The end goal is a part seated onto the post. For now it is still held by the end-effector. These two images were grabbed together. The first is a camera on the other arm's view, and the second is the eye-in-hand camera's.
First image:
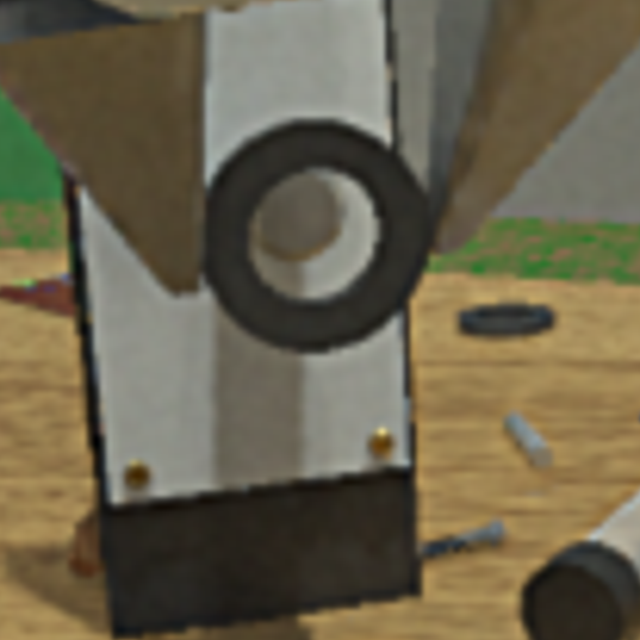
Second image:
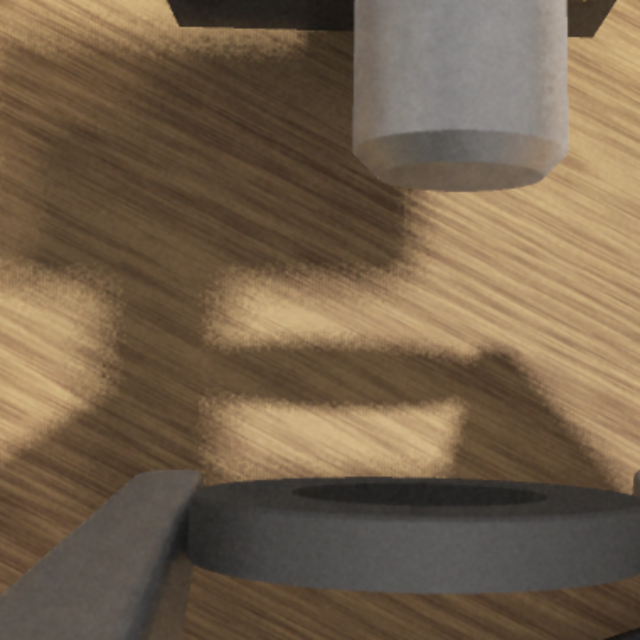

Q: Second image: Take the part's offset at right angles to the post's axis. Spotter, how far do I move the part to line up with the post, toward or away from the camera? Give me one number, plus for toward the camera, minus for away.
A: -1 mm

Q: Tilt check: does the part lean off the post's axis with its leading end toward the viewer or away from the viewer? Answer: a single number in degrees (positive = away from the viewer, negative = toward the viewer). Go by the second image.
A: -1

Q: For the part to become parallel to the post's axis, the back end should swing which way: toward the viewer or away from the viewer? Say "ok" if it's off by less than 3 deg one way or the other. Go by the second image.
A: ok

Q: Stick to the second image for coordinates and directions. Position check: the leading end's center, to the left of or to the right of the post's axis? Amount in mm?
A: 3 mm left

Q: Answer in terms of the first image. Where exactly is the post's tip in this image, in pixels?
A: (298, 212)

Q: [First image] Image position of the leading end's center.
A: (311, 232)

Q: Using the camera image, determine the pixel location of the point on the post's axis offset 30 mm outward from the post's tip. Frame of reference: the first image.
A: (339, 242)

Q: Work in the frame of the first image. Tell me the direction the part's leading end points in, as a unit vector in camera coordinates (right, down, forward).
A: [-0.19, -0.24, 0.95]

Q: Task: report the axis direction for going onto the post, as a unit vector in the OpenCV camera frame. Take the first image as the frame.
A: [-0.20, -0.22, 0.95]

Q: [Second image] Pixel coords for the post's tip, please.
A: (460, 177)

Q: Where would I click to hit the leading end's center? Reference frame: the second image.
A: (420, 493)

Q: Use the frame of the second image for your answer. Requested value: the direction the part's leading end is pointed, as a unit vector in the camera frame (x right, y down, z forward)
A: [0.02, -0.99, 0.13]

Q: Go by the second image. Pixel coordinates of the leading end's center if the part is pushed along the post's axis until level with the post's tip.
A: (422, 174)

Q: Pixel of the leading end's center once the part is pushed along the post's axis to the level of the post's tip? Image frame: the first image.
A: (279, 208)

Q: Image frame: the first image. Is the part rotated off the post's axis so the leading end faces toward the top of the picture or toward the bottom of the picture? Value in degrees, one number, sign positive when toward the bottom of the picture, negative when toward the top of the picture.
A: -1

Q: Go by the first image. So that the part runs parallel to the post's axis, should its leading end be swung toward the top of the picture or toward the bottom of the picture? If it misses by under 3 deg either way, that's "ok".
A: ok

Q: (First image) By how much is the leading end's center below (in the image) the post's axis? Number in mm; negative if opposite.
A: -1
